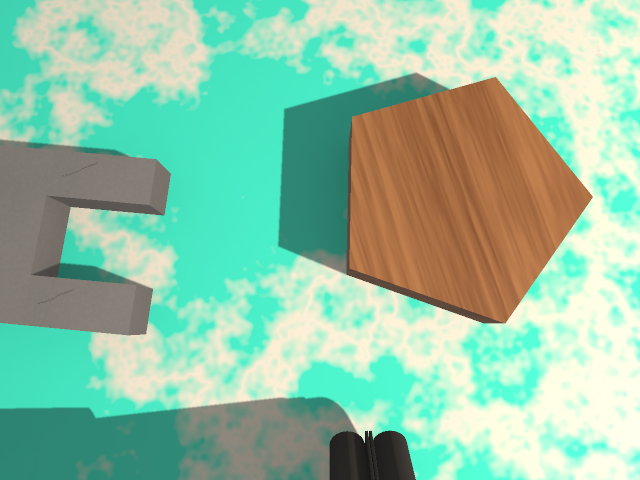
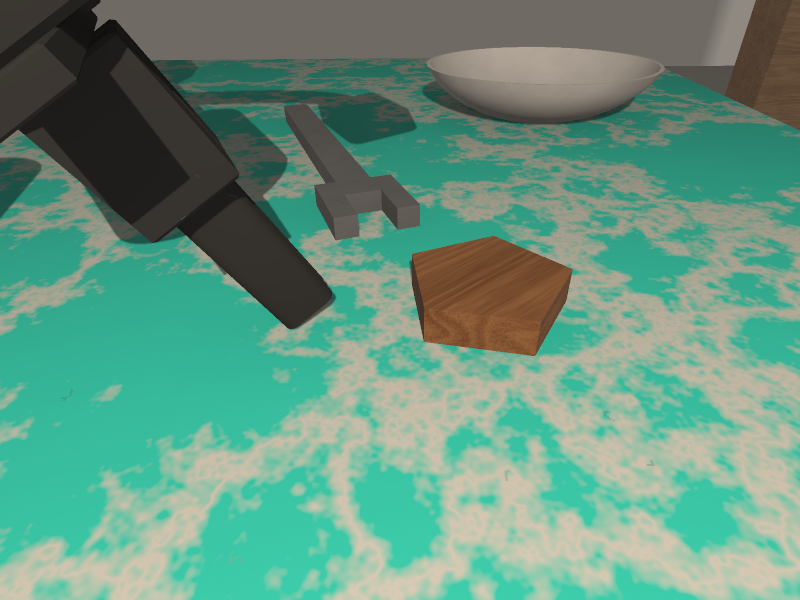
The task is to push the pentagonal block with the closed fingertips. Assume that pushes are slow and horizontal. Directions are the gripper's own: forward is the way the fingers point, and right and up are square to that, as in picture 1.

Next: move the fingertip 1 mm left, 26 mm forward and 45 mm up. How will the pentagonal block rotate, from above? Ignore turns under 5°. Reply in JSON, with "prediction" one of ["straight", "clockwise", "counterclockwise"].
{"prediction": "clockwise"}

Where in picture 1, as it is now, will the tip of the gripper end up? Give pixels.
[355, 243]

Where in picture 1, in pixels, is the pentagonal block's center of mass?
[450, 200]

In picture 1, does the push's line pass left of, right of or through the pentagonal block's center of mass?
Left of it
